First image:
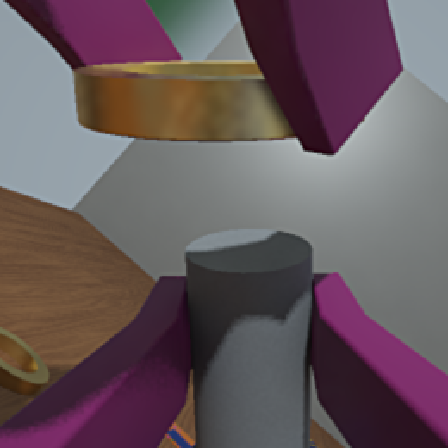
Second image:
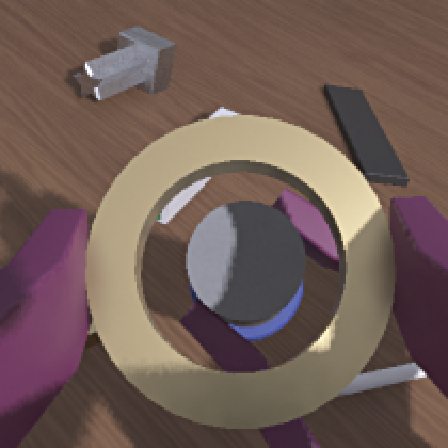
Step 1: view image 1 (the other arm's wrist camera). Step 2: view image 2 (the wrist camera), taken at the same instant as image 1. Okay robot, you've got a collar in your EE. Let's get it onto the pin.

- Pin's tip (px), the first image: [248, 248]
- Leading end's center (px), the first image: [223, 117]
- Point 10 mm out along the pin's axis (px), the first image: [247, 193]
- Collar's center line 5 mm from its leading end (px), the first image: [222, 85]
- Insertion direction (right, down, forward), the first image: [0.02, 0.95, 0.30]
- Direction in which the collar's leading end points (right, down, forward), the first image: [0.00, 0.95, 0.31]
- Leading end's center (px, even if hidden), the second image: [240, 268]
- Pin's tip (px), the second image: [246, 259]
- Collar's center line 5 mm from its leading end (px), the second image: [240, 264]
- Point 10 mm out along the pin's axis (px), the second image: [246, 252]
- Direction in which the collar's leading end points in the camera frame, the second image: [0.00, 0.29, 0.96]
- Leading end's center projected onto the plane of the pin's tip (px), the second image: [241, 281]
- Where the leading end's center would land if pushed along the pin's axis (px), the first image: [227, 252]

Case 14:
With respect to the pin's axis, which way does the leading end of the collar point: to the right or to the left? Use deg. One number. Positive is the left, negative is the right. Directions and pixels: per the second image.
1

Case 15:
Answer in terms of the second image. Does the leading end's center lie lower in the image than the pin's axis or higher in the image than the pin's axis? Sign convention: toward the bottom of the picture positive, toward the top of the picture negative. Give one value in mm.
4

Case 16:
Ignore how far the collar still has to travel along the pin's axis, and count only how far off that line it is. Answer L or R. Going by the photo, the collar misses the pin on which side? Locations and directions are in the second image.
L

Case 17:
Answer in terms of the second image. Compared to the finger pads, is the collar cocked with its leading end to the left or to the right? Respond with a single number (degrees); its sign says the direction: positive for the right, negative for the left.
-1

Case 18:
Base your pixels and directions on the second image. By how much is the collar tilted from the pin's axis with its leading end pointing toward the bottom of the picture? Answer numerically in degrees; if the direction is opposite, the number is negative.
1

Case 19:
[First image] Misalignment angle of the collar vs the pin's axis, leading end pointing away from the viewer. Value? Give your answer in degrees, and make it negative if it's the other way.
0
